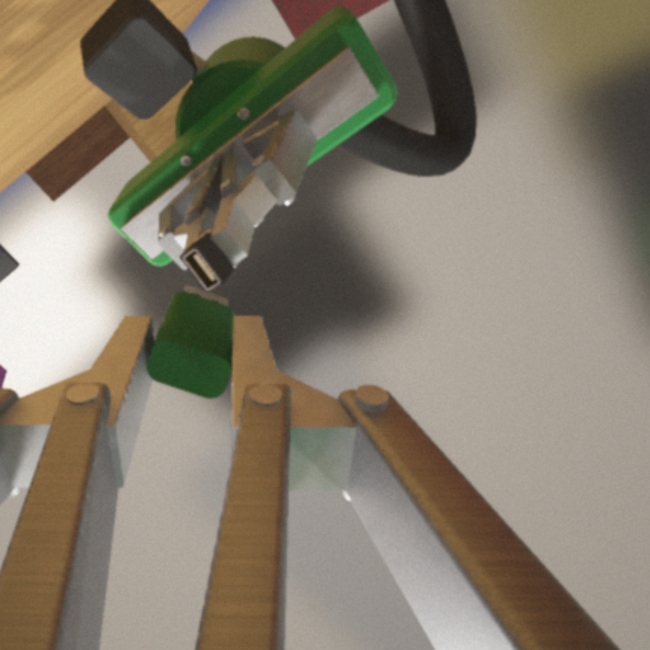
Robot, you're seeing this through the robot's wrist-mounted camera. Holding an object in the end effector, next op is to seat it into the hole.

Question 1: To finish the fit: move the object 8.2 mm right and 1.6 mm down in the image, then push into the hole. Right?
No. That move goes the wrong way. Tilt the object's rear end 13° left and 6° down in the image, pivoting on its tip. Turn it 33° clockwise, as seen from its rear end. Shift the object 8.2 mm left and 1.6 mm down in the image. Then guide it straight in.
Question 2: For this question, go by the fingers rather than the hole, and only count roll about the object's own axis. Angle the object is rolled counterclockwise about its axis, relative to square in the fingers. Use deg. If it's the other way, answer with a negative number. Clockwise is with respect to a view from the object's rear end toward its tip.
-20
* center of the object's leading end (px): (204, 299)
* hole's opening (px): (201, 270)
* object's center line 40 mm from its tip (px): (189, 368)
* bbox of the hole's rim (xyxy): [183, 250, 219, 289]
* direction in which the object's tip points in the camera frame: [0.02, -0.34, 0.94]
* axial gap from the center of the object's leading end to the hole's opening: 23.3 mm
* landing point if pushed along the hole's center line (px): (227, 267)
